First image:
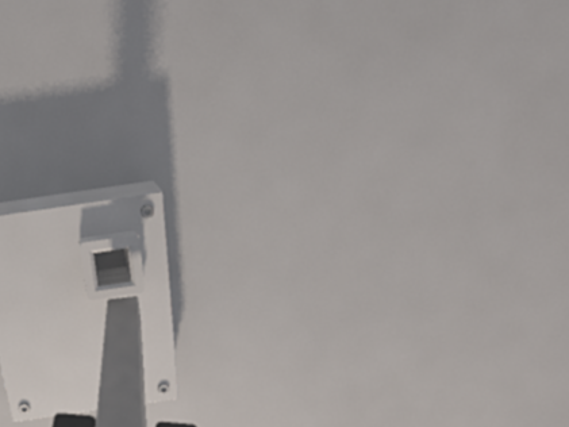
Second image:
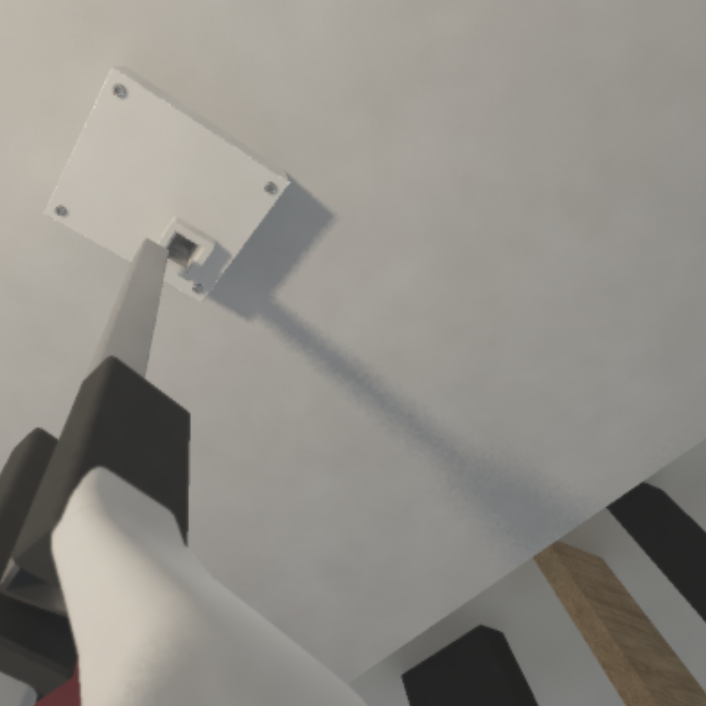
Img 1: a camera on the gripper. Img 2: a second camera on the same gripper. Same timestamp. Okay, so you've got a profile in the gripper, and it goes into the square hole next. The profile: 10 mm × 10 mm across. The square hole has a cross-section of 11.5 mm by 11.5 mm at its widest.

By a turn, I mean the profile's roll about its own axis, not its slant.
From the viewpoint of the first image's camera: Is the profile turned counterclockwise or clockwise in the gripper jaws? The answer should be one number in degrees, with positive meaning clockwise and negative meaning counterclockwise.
-12.2
